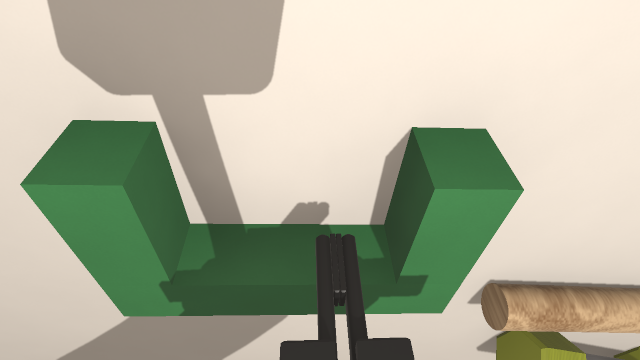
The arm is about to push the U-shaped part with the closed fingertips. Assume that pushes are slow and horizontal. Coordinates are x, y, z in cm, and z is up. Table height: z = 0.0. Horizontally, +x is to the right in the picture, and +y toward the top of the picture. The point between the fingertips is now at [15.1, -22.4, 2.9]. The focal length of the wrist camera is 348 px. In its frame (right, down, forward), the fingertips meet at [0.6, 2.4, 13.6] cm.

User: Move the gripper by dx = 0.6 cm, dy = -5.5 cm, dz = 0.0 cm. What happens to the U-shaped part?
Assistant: It slides, and turns clockwise by about 15° (seen from above).

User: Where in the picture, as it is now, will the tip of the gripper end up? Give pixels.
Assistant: [343, 305]

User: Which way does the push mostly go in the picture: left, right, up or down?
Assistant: down

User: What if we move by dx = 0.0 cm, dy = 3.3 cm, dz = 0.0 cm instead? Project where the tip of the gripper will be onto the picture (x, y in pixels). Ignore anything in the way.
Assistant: [338, 181]

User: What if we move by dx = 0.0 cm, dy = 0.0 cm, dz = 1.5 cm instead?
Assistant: [337, 276]

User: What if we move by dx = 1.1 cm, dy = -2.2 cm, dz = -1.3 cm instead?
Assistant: [354, 245]

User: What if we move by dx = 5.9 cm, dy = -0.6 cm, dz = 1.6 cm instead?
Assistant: [495, 282]
